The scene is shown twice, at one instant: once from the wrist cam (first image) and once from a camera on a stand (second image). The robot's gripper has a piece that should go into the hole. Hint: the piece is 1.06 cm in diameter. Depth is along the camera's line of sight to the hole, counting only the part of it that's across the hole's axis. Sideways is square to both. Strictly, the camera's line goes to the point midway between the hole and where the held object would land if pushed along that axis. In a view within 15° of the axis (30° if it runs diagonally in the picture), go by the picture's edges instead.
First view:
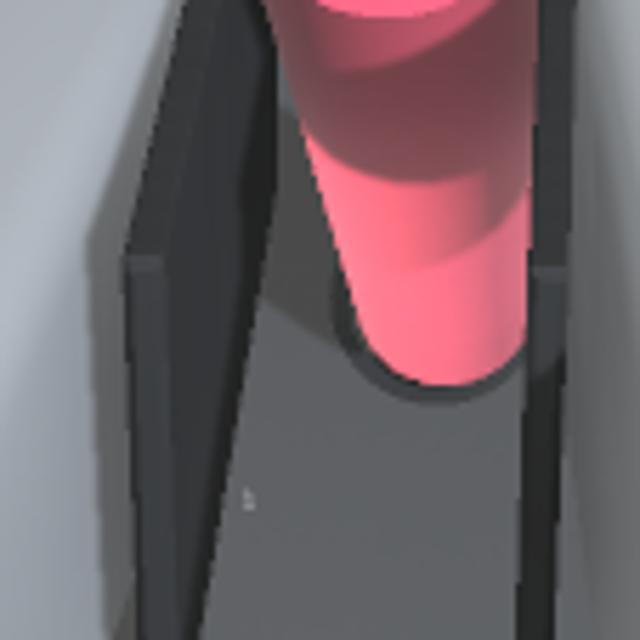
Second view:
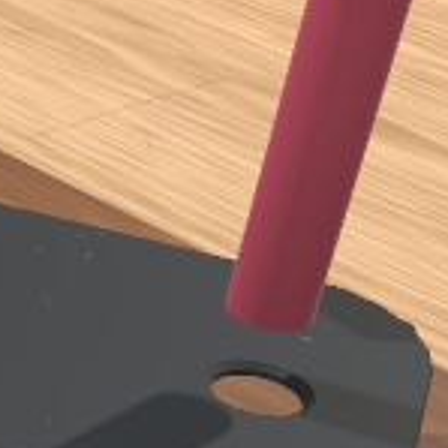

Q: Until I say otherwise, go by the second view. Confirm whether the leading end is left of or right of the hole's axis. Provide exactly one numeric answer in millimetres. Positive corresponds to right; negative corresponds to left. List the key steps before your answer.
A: Leading end at (269,310), hole at (259,387)
Gap along the axis ≈ 9.9 mm
Pushed straight in, it lands at (249,380)
Its miss has a component of 11.6 px left
Scale that way ≈ 8.35 px/mm
Offset = 11.6 / 8.35 = 1.4 mm
So: -1.4
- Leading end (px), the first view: (446,296)
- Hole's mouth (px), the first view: (439,296)
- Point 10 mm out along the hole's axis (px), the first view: (435,269)
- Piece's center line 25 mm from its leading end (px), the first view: (435,214)
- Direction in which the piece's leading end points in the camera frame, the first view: [-0.10, 0.28, 0.96]
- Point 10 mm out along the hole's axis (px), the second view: (279,316)
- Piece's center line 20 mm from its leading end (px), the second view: (313,157)
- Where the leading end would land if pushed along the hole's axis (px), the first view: (451,322)
